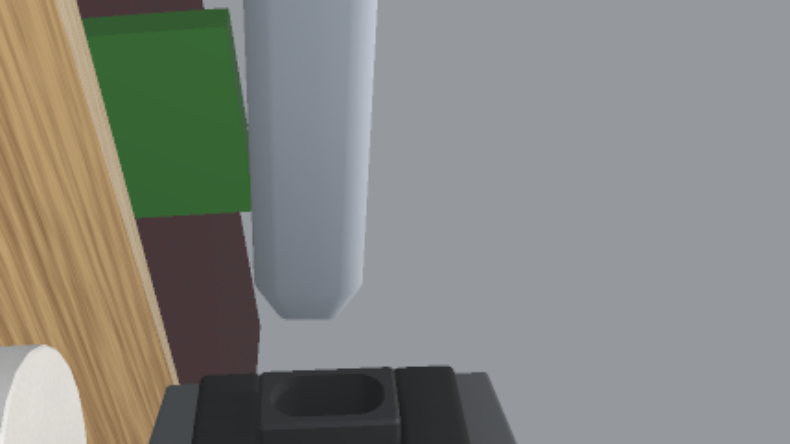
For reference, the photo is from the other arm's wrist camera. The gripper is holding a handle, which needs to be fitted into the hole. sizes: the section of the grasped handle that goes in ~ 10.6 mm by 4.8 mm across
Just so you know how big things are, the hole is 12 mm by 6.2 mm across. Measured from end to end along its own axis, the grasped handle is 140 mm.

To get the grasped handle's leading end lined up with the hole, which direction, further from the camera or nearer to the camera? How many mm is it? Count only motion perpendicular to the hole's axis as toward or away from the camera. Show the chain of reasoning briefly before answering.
Leading end at x=308, y=310, hole at x=327, y=394
Gap along the axis ≈ 9.8 mm
Pushed straight in, it lands at x=312, y=383
Its miss has a component of 11.7 px further from the camera
Scale that way ≈ 6.47 px/mm
Offset = 11.7 / 6.47 = 1.8 mm
Answer: nearer, 1.8 mm

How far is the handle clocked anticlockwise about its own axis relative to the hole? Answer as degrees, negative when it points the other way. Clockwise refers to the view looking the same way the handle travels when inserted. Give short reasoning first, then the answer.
Across its leading end, its midline runs from x=276, y=310 to x=339, y=309
Matched to the hole, that would run from x=276, y=310 to x=339, y=309
So it's rolled about 0°
Answer: 0

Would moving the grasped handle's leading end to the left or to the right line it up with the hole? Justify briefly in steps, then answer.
Leading end at x=308, y=310, hole at x=327, y=394
Gap along the axis ≈ 9.8 mm
Pushed straight in, it lands at x=312, y=383
Its miss has a component of 15.1 px to the left
Scale that way ≈ 9.53 px/mm
Offset = 15.1 / 9.53 = 1.6 mm
Answer: right

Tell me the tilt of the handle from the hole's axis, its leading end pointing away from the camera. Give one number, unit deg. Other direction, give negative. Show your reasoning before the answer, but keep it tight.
If it were straight, the handle would be seen about 52° from end-on
It's seen about 47° from end-on
Its back end leans 52 - 47 = 5° nearer to the camera, so its leading end points further from the camera
Answer: 5

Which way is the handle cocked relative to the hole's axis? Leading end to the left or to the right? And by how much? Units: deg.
left, 3°

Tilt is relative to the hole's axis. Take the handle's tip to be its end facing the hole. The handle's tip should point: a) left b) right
b

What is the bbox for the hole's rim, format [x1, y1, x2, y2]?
[270, 373, 384, 416]

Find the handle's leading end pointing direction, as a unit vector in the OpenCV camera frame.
[-0.01, 0.77, 0.64]

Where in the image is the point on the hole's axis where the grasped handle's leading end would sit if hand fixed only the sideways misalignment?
x=324, y=320
